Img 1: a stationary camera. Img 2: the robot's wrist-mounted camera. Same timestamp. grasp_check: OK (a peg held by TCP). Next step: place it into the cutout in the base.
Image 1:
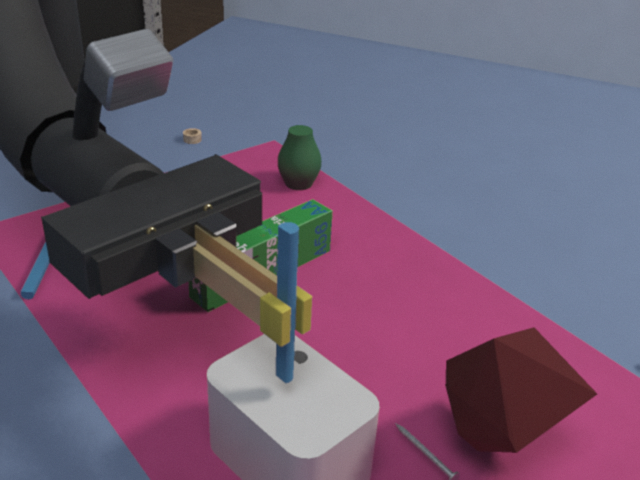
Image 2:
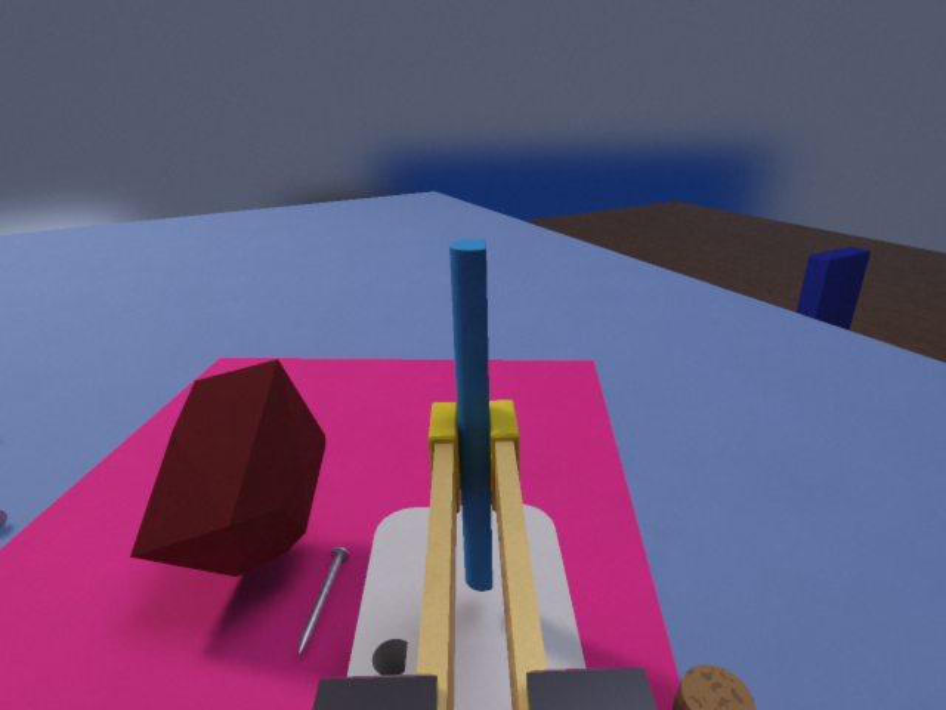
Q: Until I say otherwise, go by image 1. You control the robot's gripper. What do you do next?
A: Shift the peg 6.5 mm to the right and 24.8 mm further from the camera. Then guide it straight in.
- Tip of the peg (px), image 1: (284, 377)
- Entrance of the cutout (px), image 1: (298, 357)
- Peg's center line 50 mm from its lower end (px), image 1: (286, 293)
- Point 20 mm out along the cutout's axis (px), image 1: (299, 326)
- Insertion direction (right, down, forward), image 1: [-0.05, 0.83, 0.55]
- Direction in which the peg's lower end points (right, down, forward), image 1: [-0.05, 0.83, 0.55]
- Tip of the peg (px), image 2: (482, 578)
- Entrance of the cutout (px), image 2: (393, 657)
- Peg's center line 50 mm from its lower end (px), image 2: (477, 403)
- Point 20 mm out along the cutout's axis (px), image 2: (385, 595)
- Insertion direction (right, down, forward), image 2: [0.03, 0.91, 0.42]
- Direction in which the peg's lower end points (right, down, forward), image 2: [0.03, 0.91, 0.42]
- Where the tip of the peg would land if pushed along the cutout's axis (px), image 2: (483, 606)
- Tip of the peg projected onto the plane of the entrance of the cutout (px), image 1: (283, 392)
